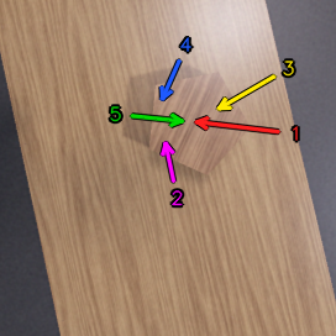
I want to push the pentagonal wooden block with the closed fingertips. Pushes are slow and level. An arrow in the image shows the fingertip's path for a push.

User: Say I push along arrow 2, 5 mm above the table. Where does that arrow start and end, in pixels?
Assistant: From [173, 180] to [165, 143]

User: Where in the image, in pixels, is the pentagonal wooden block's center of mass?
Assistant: [195, 122]

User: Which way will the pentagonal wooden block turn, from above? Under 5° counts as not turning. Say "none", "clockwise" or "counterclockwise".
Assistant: clockwise
